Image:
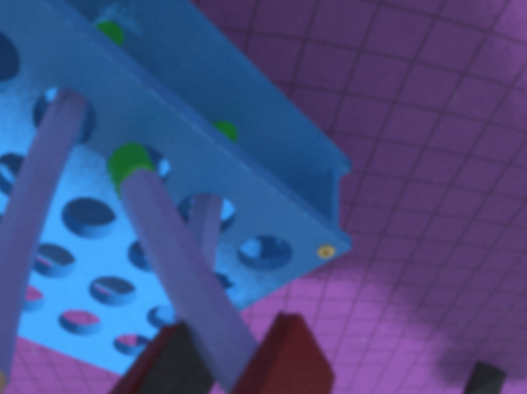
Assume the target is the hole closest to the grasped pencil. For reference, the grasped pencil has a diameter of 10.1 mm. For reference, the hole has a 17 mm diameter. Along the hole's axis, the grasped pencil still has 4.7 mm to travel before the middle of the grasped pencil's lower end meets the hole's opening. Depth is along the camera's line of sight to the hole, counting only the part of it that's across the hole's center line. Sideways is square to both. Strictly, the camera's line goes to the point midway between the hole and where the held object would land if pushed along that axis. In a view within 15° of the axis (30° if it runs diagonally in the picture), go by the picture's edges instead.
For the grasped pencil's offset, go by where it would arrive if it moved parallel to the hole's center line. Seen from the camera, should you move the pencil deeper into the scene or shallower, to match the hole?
Deeper
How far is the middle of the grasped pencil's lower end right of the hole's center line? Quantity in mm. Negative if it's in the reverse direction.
-3.7
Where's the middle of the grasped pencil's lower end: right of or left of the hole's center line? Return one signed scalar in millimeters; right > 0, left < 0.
-3.7
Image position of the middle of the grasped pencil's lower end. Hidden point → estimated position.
(125, 159)
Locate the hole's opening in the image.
(137, 169)
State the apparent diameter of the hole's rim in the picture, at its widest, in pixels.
64 px
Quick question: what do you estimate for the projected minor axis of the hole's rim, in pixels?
50 px
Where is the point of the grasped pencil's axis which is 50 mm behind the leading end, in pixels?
(208, 315)
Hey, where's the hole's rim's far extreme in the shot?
(130, 192)
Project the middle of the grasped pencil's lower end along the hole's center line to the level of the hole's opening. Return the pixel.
(130, 144)
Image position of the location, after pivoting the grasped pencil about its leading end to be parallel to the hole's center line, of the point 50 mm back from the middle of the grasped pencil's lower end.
(79, 369)
